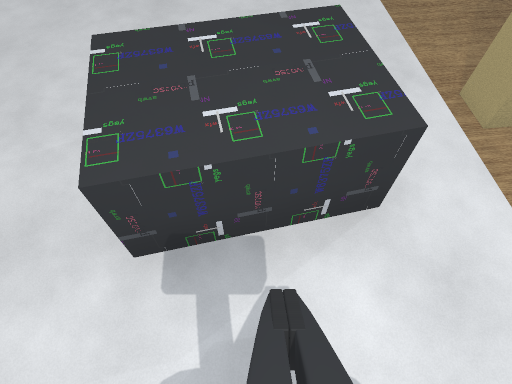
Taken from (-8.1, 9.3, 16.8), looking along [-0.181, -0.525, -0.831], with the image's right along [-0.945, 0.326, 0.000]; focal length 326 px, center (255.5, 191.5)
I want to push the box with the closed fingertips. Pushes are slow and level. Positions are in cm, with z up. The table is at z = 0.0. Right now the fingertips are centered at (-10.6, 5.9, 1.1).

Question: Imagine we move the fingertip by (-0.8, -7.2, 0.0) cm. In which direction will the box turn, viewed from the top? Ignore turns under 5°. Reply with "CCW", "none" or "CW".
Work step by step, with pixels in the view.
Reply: The push goes from (282, 306) to (250, 183).
In the view, it goes mostly up.
The center of mass is at (242, 124). Projected to the push's height, it's at (243, 151).
The push's line passes through the center of mass.
Pushing up, through the center of mass, slides it with almost no turn.
Answer: none
